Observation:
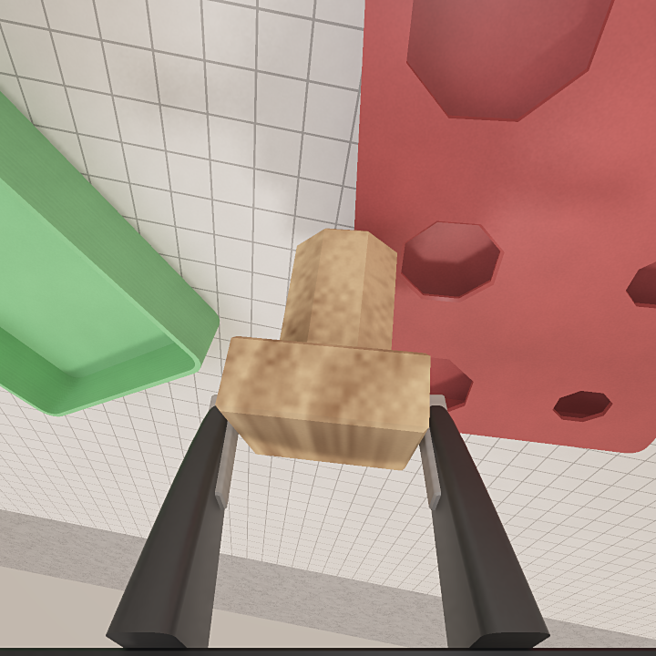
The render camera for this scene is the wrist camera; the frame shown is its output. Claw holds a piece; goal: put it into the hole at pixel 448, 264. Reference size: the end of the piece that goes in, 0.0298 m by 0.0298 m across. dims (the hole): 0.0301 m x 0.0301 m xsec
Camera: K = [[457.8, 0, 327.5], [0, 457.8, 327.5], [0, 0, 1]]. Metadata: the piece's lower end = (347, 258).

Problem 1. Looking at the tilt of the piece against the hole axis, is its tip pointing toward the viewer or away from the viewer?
Toward
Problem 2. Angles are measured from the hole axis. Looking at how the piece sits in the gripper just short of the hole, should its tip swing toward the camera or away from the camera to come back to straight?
Its tip should swing 17° away from the camera.
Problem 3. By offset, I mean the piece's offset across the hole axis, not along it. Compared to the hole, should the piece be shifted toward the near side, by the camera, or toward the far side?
Toward the far side, 9.4 mm.
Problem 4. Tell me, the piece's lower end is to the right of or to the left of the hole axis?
Left
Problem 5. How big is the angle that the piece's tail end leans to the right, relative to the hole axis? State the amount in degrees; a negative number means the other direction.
0
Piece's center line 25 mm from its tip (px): (338, 330)
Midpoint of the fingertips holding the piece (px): (327, 403)
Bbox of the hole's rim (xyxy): [401, 224, 499, 299]
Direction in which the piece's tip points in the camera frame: [0.12, -0.88, 0.45]
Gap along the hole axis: 10.8 mm
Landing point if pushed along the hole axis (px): (350, 238)
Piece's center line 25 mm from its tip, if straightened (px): (336, 314)
